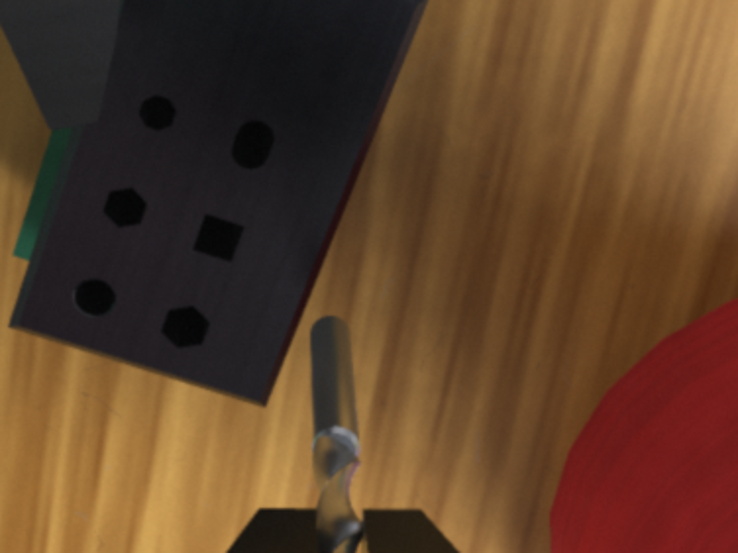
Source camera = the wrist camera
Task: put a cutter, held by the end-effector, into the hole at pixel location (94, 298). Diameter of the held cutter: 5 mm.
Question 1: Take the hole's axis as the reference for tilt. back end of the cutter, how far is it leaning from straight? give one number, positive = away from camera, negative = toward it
-3°
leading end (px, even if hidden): (330, 332)
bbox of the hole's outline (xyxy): [74, 279, 114, 316]
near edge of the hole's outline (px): (95, 279)
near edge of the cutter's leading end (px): (332, 317)
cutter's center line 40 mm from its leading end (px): (338, 500)
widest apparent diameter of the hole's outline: 40 px
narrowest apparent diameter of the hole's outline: 36 px
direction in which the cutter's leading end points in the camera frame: [0.02, -0.27, 0.96]
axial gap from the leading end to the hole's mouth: 8.4 mm
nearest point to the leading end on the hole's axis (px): (85, 327)
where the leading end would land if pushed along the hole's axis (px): (327, 303)
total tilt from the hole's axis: 3 degrees
